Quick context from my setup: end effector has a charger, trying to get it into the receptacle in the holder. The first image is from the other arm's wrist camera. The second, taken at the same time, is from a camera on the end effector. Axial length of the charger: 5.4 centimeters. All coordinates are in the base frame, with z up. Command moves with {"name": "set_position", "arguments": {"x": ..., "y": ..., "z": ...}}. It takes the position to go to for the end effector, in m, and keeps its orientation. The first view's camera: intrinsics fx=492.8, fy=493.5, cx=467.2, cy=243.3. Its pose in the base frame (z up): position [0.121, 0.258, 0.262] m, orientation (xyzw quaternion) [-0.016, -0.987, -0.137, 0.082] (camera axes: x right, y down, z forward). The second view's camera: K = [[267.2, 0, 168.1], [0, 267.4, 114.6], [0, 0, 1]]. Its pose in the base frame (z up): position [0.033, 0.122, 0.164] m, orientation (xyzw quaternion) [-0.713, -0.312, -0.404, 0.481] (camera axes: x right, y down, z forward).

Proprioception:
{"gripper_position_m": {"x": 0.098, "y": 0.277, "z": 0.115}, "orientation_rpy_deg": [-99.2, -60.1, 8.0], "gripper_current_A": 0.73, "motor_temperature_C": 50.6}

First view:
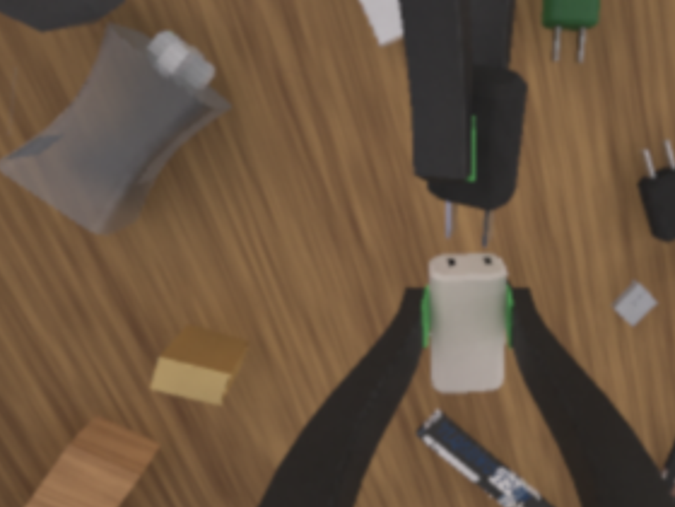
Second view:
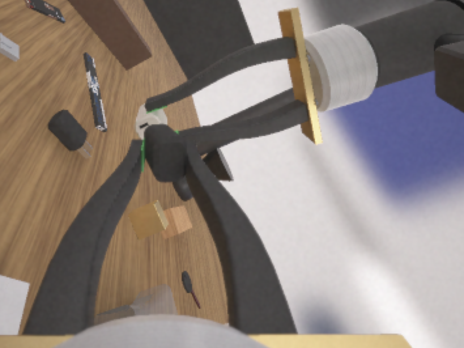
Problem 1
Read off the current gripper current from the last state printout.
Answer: 0.73 A
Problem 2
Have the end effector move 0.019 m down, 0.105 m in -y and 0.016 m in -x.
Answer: {"name": "set_position", "arguments": {"x": 0.082, "y": 0.172, "z": 0.096}}
